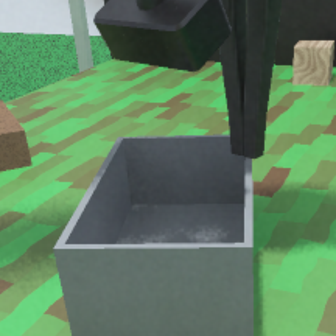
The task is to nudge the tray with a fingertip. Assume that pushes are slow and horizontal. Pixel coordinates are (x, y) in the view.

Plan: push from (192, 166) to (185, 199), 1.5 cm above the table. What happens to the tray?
It slides along with almost no turn.
